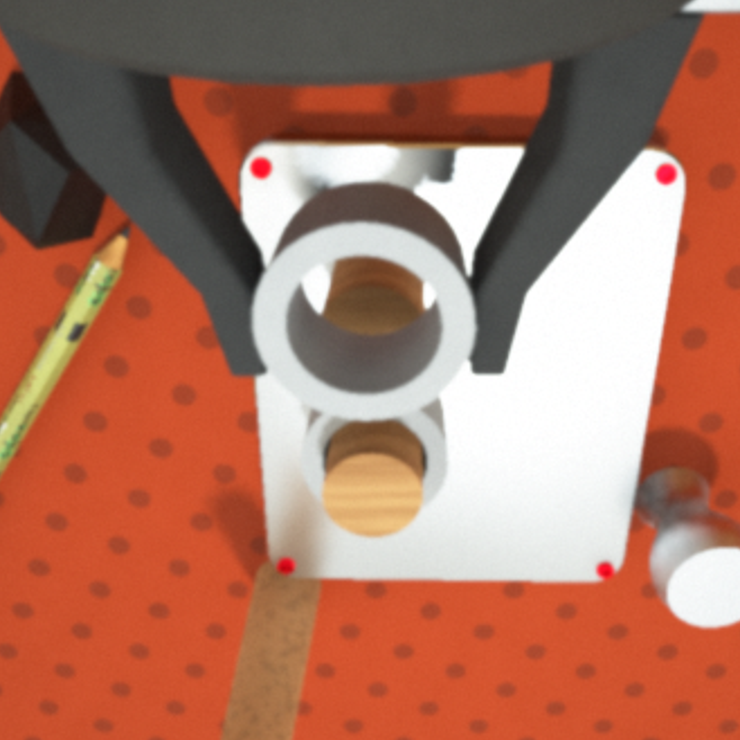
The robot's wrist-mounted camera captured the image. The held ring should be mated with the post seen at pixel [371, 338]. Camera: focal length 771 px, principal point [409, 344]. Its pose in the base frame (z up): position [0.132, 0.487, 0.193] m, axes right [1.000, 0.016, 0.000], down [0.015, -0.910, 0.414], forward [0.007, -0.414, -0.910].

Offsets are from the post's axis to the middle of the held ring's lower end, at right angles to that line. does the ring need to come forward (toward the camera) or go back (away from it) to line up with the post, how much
back, 15.7 mm
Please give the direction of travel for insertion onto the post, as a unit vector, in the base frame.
[0.00, 0.00, -1.00]
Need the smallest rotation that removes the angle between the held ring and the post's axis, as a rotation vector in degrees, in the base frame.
[-5, 0, 0]
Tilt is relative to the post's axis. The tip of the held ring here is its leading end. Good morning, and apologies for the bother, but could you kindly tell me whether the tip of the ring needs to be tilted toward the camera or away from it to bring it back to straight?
Away
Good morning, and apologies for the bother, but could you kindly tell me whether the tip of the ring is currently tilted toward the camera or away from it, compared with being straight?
Toward
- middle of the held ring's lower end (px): [370, 274]
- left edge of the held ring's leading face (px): [273, 262]
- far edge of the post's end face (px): [365, 387]
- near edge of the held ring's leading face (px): [381, 181]
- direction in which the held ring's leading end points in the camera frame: [0.00, -0.49, 0.87]
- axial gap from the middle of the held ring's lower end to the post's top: 7.5 mm
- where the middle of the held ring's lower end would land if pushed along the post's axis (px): [372, 261]
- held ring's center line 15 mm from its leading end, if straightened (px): [365, 305]
